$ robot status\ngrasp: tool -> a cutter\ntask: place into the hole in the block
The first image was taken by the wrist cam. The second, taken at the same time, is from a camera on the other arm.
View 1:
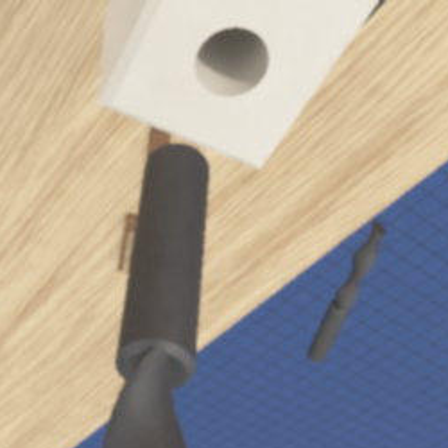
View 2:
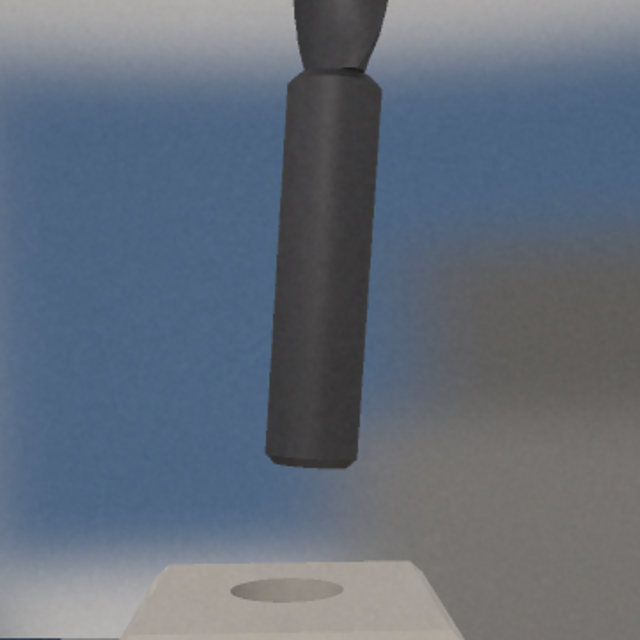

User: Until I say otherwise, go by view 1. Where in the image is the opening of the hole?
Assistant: (231, 63)
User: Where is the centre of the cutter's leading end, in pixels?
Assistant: (177, 167)
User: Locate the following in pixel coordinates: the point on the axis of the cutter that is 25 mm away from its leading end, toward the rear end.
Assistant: (165, 272)
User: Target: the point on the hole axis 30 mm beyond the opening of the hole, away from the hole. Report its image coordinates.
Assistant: (242, 181)
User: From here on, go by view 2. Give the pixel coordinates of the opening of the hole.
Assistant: (286, 589)
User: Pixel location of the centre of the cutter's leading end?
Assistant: (310, 465)
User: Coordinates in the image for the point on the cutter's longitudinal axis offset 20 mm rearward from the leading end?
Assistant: (321, 293)
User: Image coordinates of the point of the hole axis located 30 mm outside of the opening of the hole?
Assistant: (282, 304)
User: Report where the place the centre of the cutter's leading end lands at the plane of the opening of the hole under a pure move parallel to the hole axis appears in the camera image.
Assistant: (311, 564)
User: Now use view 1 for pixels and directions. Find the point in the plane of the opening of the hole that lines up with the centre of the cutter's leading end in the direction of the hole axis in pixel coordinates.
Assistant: (176, 124)
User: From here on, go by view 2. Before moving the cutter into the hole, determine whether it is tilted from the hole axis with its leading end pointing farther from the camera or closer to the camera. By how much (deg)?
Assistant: 1 degree closer
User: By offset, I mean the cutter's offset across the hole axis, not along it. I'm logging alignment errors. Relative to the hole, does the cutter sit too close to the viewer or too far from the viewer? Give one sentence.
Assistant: It sits too far from the viewer.
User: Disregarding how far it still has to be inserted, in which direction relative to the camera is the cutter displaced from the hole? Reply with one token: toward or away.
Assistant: away
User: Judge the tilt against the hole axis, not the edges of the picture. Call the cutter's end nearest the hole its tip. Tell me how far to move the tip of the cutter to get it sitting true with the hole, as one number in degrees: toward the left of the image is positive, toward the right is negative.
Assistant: -4°
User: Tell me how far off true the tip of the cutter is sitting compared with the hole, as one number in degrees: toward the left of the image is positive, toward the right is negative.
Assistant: 4°
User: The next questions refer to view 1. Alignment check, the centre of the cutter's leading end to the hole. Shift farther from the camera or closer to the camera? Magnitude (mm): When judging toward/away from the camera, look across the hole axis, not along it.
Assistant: 10.3 mm closer
